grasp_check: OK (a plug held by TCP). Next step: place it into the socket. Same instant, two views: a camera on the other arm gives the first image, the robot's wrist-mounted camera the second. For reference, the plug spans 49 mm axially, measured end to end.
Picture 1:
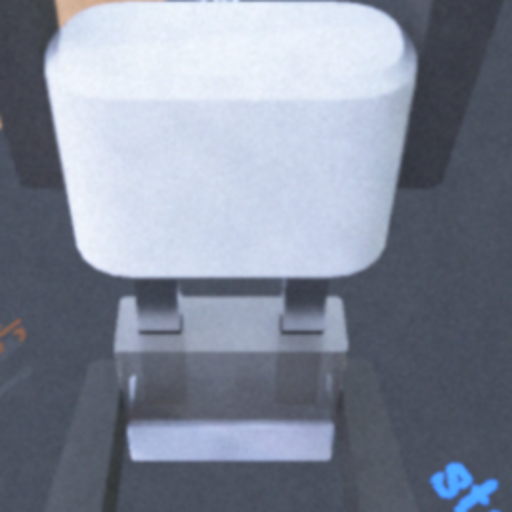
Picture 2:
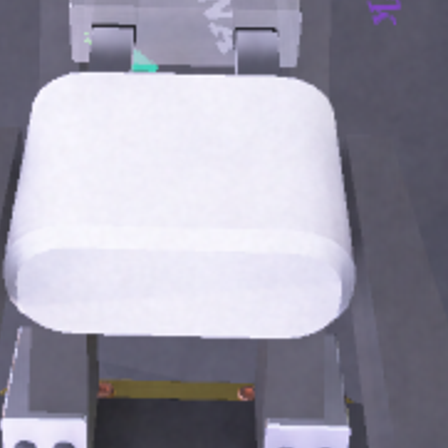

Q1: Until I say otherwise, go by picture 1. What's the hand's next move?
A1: It's lined up and straight, so slide it straight in.

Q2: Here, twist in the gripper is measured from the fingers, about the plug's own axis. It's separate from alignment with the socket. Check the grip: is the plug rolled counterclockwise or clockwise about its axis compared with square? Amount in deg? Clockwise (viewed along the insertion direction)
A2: 0.0 degrees
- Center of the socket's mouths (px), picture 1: (231, 323)
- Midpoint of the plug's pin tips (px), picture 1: (231, 322)
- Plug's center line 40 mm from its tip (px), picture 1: (231, 104)
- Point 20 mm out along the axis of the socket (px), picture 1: (231, 228)
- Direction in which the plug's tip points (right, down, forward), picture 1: [0.00, 0.69, 0.72]
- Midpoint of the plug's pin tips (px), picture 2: (184, 37)
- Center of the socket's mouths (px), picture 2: (184, 37)
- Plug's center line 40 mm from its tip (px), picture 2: (180, 236)
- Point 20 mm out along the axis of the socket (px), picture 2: (182, 126)
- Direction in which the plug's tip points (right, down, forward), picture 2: [0.02, -0.62, 0.78]
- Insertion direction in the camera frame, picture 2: [0.02, -0.62, 0.78]
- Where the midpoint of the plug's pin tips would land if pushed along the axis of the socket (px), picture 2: (184, 37)
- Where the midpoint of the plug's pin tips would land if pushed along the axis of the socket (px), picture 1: (231, 323)

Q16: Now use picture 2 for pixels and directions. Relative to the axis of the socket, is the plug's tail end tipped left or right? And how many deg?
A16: 0.0 degrees
